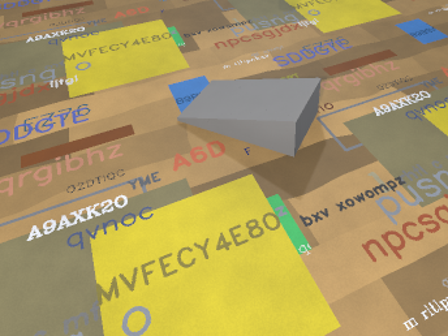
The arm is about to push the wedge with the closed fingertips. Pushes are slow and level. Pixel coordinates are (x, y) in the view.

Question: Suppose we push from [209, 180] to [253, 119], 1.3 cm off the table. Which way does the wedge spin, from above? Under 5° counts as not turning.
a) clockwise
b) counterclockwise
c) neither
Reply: c
